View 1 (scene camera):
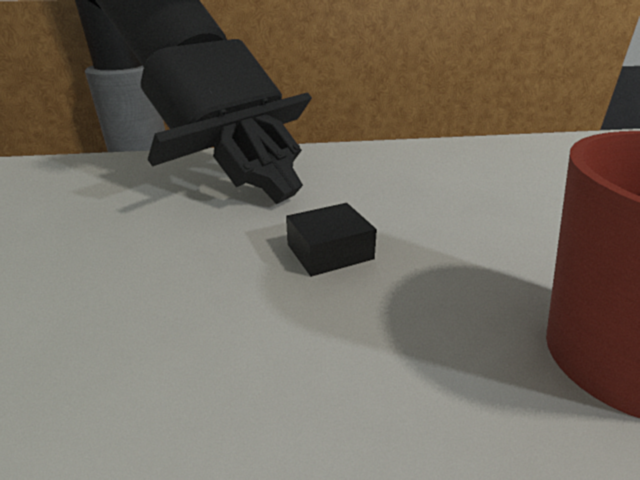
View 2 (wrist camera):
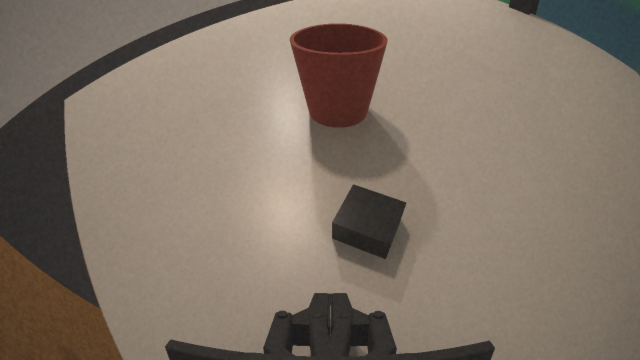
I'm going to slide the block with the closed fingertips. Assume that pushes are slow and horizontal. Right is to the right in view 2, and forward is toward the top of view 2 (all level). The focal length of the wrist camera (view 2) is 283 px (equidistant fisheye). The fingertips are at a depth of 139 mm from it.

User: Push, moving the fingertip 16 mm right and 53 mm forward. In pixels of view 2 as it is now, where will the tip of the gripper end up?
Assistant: (355, 220)

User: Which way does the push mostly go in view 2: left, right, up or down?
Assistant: up

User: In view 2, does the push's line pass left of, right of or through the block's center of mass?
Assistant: Left of it

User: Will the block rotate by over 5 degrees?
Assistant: Yes.
